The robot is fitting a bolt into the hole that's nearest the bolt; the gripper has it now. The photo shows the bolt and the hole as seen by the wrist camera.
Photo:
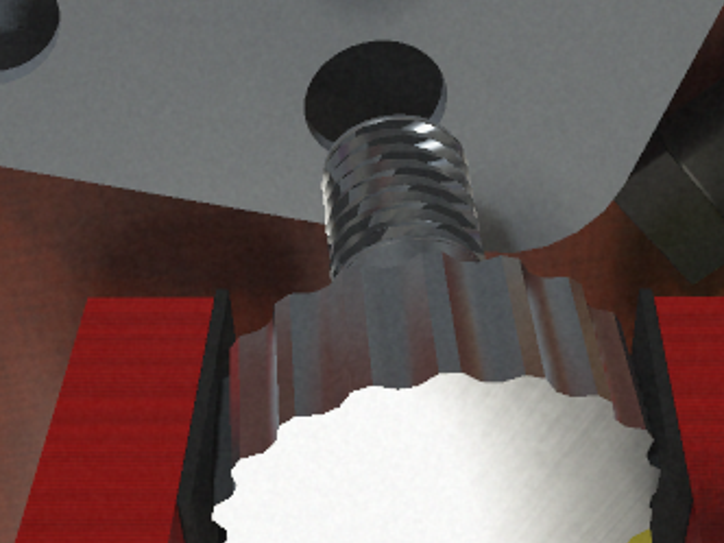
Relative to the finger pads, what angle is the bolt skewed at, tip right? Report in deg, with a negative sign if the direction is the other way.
-6
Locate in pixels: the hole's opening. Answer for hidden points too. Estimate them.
(376, 103)
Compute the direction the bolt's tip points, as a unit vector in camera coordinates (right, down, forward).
[-0.11, -0.70, 0.71]
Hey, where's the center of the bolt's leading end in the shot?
(394, 167)
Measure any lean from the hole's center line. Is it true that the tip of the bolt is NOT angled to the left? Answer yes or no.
yes
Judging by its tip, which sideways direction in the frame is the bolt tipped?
Right
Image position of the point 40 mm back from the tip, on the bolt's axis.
(435, 472)
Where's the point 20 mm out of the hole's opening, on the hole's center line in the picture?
(407, 208)
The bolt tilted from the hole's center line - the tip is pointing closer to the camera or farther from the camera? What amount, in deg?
closer, 4°
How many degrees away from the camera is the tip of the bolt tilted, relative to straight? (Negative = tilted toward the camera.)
-4°
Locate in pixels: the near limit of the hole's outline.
(358, 44)
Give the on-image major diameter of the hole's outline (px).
145 px
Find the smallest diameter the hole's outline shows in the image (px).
119 px
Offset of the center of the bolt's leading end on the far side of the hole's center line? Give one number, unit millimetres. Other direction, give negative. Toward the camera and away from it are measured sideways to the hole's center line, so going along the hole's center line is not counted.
0.2
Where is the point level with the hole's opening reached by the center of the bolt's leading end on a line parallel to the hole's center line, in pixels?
(375, 105)
